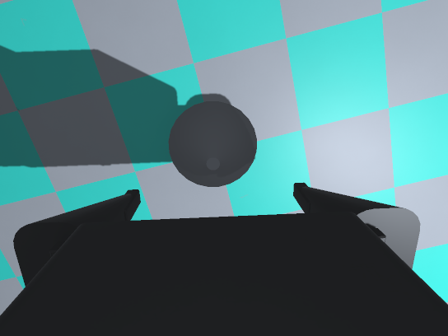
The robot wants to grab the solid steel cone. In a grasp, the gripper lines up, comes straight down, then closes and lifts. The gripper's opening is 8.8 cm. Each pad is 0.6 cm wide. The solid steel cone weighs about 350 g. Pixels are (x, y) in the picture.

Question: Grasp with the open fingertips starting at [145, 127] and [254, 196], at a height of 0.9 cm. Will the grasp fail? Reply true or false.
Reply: true
